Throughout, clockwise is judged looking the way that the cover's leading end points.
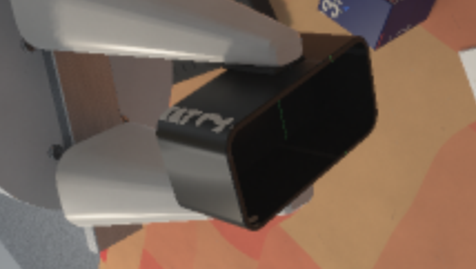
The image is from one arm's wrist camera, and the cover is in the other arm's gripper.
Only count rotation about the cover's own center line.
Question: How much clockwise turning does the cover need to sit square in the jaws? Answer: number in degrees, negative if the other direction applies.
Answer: -8

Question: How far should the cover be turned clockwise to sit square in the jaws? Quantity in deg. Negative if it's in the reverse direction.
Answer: -8
